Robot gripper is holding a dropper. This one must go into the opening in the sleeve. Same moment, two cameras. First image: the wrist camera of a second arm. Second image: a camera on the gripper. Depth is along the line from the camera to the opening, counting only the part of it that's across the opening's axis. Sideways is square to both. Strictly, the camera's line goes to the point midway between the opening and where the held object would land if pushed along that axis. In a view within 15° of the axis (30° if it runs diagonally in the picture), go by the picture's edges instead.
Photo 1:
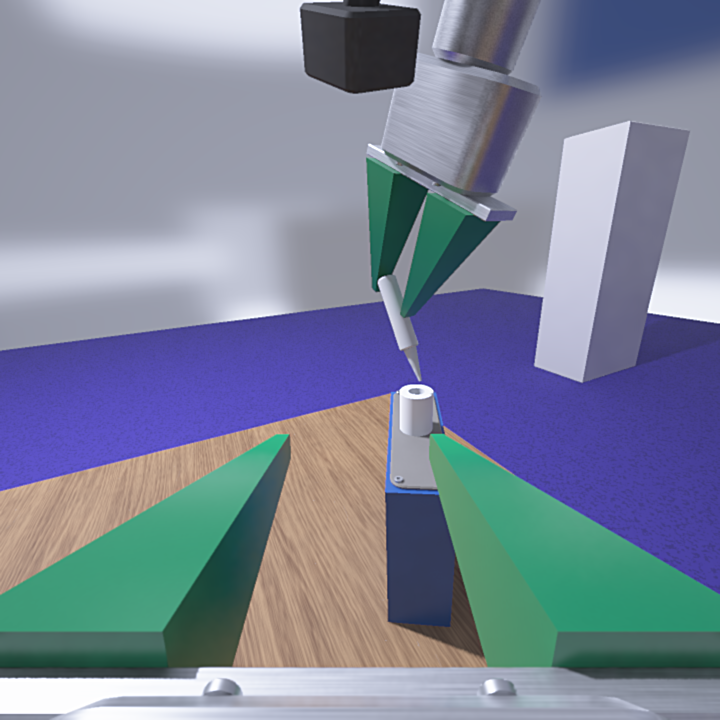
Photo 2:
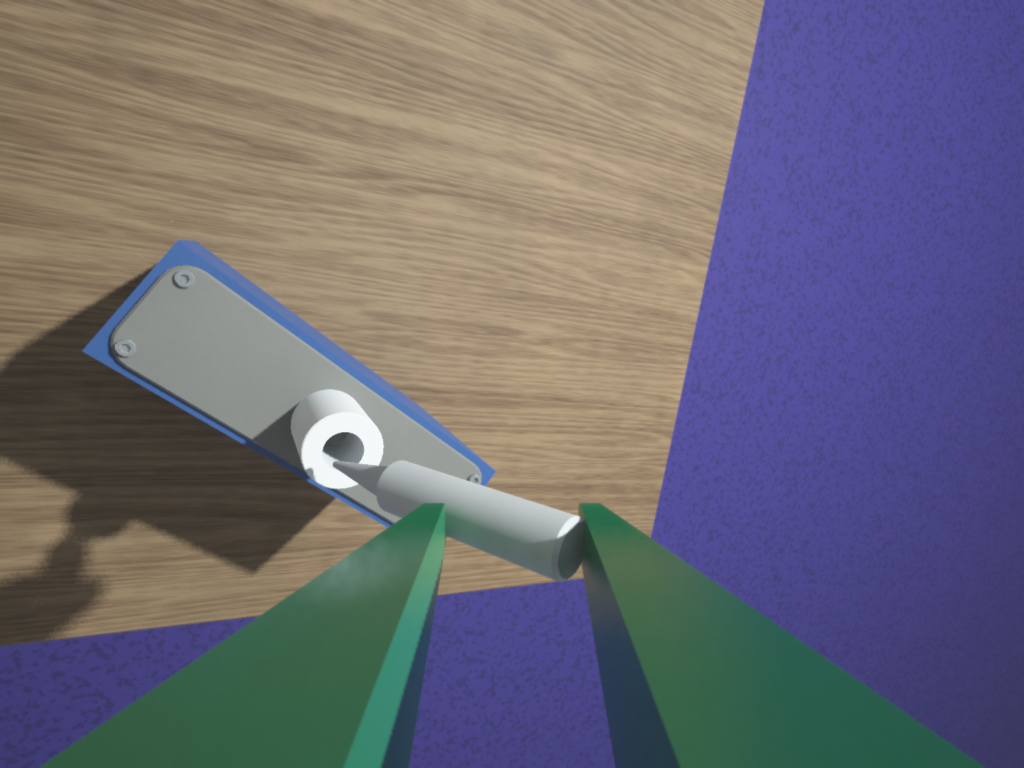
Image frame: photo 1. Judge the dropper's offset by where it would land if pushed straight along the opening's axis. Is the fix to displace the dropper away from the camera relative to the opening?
Yes

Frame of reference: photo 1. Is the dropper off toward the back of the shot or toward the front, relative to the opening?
Toward the front

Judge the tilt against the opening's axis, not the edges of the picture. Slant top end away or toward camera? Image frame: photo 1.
toward

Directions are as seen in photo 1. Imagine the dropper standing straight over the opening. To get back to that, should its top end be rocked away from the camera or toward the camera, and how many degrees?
Toward the camera, 20 degrees.

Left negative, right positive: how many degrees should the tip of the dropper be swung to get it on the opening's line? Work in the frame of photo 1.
-19°

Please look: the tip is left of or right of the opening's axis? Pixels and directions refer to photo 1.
Right

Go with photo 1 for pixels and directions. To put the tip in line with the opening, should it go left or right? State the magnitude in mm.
Left, 2.8 mm
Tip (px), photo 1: (420, 380)
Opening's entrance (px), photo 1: (416, 391)
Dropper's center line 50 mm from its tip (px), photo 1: (399, 317)
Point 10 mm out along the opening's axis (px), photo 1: (416, 379)
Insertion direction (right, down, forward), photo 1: [0.04, 0.94, 0.33]
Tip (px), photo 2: (335, 464)
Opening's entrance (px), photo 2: (343, 451)
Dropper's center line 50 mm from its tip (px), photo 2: (461, 509)
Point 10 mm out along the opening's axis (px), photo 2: (349, 462)
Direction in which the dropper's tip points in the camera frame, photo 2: [-0.80, -0.14, 0.58]
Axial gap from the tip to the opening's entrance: 9.9 mm
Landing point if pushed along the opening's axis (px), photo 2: (329, 453)
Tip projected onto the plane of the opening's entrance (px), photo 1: (420, 393)

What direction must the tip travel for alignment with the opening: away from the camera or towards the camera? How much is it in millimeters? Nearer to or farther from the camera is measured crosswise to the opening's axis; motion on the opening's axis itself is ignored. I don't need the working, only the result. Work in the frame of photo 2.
Away, 1.6 mm

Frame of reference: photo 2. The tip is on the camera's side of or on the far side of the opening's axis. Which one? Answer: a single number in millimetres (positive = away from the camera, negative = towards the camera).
-1.6
